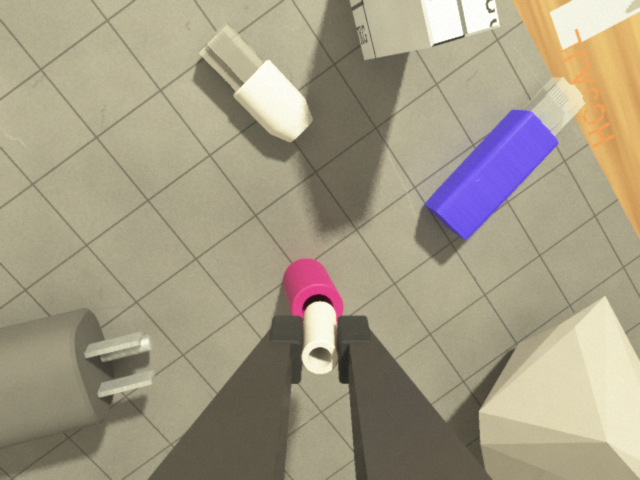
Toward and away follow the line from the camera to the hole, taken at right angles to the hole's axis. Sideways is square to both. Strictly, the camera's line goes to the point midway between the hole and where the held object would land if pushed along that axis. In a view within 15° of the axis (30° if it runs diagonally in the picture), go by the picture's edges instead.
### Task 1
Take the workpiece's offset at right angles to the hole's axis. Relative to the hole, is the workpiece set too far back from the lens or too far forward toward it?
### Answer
Too far forward toward the lens, 1.0 mm.
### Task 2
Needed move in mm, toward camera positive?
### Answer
-1.0 mm
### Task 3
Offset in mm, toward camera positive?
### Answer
1.0 mm
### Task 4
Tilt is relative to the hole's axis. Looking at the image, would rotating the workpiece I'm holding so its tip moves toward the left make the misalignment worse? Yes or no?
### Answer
No
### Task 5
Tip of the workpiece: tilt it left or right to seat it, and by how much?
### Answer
Left by 9°
